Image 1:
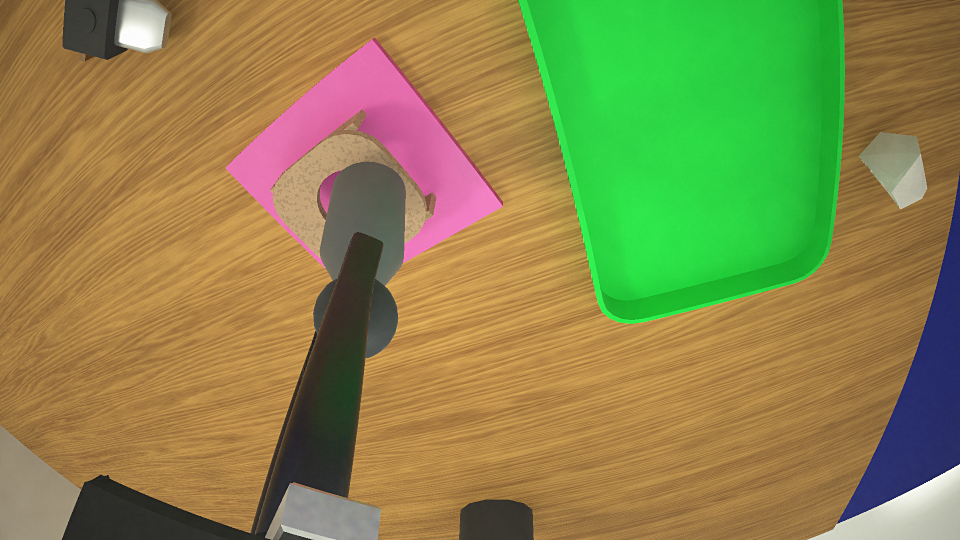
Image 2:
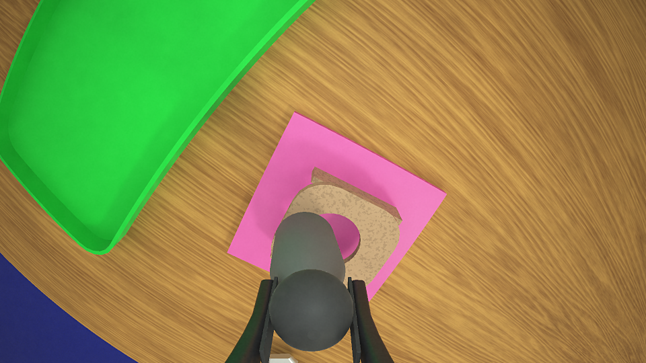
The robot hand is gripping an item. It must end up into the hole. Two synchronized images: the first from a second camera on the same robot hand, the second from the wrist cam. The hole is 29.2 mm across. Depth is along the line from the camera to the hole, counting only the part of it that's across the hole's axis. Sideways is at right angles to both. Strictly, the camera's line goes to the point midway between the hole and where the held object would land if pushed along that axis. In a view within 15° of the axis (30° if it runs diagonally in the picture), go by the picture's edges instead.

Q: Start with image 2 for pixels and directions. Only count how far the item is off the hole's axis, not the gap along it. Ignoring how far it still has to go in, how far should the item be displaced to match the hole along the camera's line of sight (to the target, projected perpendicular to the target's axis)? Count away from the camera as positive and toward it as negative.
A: +3 mm
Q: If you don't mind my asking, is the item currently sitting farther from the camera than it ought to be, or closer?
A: closer
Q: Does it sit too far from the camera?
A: No.
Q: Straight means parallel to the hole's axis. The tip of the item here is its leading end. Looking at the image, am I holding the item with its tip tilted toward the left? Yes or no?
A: Yes
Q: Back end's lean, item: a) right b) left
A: a
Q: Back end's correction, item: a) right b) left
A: b
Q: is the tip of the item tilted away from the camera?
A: yes
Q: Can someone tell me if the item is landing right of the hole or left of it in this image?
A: It's landing left of it.
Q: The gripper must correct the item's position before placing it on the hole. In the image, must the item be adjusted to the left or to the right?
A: To the right
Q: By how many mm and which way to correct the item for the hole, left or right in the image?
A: 11 mm right
